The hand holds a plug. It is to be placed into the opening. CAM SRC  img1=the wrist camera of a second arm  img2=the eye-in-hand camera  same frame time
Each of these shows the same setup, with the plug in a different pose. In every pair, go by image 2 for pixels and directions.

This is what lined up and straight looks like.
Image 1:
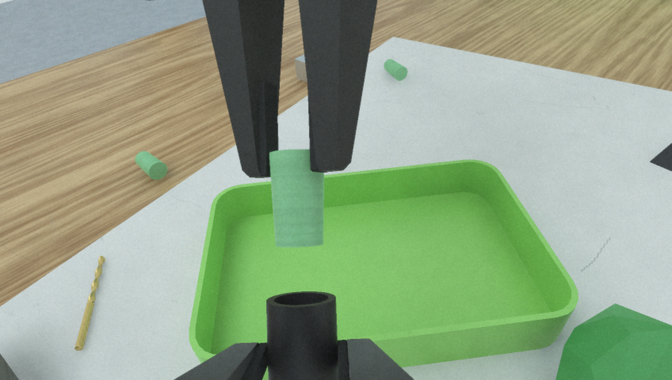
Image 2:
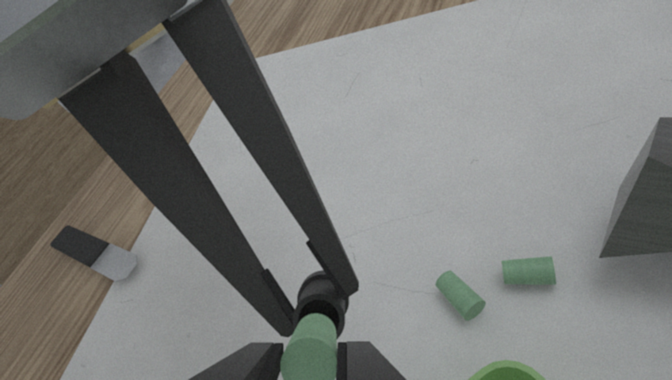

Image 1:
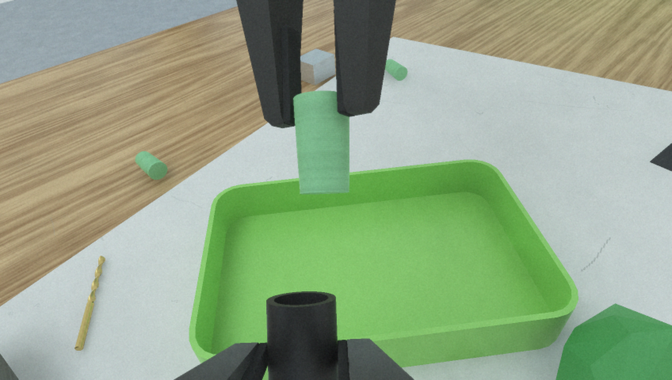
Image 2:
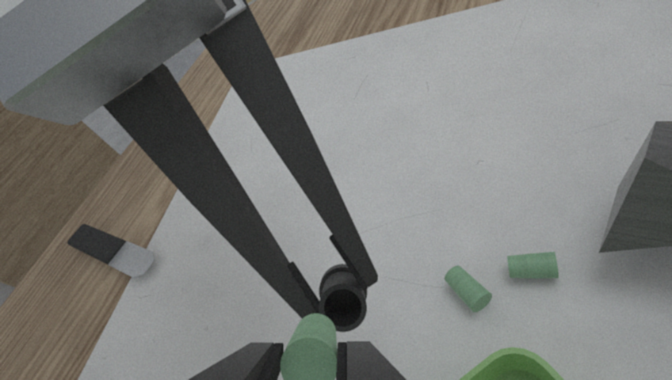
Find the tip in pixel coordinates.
(315, 333)

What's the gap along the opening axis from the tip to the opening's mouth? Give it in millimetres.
24.8 mm
